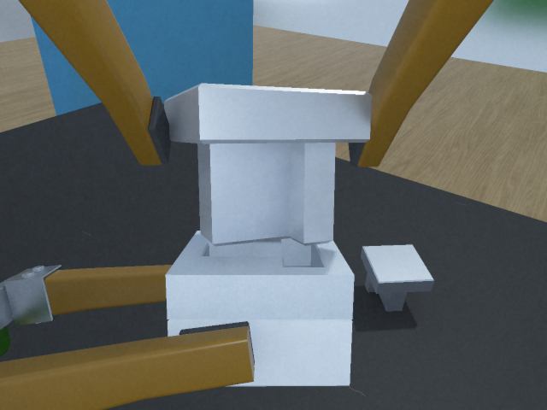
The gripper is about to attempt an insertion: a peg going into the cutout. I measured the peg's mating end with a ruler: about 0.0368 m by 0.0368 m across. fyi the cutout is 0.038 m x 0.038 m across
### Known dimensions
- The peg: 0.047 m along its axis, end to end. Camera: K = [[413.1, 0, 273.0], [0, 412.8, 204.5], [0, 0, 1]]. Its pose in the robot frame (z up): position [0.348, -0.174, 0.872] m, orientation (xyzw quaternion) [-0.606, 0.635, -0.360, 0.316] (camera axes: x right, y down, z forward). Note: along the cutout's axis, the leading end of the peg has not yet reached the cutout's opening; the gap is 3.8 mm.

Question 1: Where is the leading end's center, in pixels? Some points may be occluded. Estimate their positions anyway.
[258, 236]

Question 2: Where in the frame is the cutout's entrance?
[261, 248]

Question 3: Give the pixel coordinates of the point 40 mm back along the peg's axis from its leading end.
[257, 117]

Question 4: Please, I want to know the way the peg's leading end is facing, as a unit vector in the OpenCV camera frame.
[0.00, 0.99, 0.17]

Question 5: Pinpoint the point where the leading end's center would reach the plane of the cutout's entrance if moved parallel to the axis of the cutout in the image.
[258, 247]

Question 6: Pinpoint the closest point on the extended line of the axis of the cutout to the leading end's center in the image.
[261, 237]

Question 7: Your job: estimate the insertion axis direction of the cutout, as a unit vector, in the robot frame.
[-0.39, 0.00, -0.92]

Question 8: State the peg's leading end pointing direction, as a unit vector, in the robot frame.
[-0.39, -0.01, -0.92]

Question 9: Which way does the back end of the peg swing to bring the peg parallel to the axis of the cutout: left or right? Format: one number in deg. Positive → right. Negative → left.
0

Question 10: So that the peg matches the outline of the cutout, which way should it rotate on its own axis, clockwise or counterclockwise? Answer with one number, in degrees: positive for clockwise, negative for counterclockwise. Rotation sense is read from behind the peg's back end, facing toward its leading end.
+23

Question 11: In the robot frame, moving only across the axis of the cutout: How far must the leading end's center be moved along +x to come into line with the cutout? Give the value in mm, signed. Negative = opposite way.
-1.8

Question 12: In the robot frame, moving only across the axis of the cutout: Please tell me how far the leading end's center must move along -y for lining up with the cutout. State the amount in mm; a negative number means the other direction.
+0.9

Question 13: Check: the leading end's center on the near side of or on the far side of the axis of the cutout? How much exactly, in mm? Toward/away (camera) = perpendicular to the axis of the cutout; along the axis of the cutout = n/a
far side, 1.9 mm

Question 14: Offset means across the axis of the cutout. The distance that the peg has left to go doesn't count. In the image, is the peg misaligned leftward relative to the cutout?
Yes

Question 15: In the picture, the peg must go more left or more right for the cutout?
More right

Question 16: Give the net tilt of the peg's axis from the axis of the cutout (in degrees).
0 degrees
